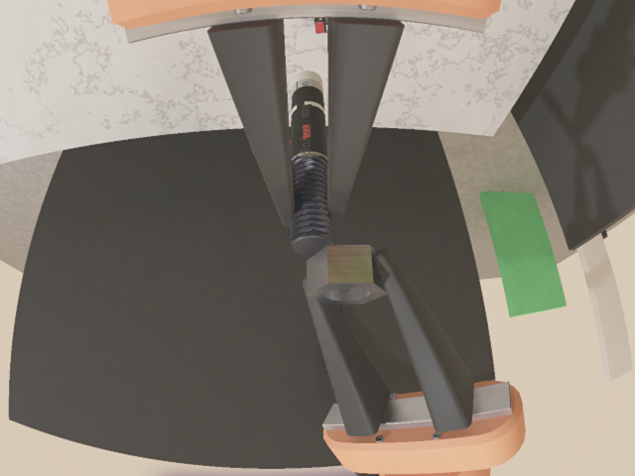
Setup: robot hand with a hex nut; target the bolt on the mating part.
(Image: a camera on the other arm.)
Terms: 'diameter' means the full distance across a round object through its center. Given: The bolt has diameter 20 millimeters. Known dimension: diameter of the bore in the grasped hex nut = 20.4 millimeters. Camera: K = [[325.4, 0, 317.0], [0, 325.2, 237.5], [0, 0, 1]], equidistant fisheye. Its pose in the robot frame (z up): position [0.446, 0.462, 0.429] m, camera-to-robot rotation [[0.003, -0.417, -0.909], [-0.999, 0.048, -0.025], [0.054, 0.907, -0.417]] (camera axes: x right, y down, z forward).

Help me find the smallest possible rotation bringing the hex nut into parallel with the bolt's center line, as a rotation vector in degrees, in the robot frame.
[2, 1, 0]
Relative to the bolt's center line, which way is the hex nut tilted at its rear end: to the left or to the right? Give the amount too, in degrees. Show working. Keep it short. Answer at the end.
Leading end at (346, 260)
10 mm back along its center line: (346, 280)
If it were straight, that would be at (347, 279)
The difference has a component of 0.8 px to the left
At about 2.19 px/mm, that's 0.8 / 2.19 = 0.4 mm
Its rear end leans asin(0.4 / 10) = 2° that way, so its leading end points to the right
Final answer: 2° left
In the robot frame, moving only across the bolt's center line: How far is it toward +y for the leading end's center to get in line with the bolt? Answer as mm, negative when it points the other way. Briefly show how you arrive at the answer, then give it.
Move to the right ≈ -15.3 mm, along [0.06, -1.00, 0.01]
Move further from the camera ≈ -6.7 mm, along [-1.00, -0.06, 0.07]
y: -15.3 × -1.0 + -6.7 × -0.06 = 15.7 mm
Final answer: +15.7
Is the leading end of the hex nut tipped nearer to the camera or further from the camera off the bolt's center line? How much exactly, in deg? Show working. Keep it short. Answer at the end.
If it were straight, the hex nut would be seen about 66° from end-on
It's seen about 67° from end-on
Its rear end leans 67 - 66 = 1° further from the camera, so its leading end points nearer to the camera
Final answer: 1° nearer
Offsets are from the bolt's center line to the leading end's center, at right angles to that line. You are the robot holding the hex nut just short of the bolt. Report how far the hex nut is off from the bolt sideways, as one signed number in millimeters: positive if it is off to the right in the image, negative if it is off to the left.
+15.3 mm
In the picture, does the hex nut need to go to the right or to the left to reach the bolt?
It needs to go to the left.
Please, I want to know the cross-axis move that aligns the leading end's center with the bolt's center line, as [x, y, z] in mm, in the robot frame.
[5.8, 15.7, -0.7]
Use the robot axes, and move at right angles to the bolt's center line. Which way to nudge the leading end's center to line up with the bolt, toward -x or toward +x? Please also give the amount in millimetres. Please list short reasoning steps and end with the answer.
Move to the right ≈ -15.3 mm, along [0.06, -1.00, 0.01]
Move further from the camera ≈ -6.7 mm, along [-1.00, -0.06, 0.07]
x: -15.3 × 0.06 + -6.7 × -1.0 = 5.8 mm
Final answer: 5.8 mm +x
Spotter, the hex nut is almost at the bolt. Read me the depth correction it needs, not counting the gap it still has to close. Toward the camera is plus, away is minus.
+6.7 mm
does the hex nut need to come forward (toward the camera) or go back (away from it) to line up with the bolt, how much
forward, 6.7 mm
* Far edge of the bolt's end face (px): (313, 255)
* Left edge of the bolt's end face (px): (292, 247)
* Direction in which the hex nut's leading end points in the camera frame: [0.00, -0.89, 0.46]
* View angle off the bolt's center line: 63°
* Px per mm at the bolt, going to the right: 2.2
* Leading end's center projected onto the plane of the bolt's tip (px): (345, 251)
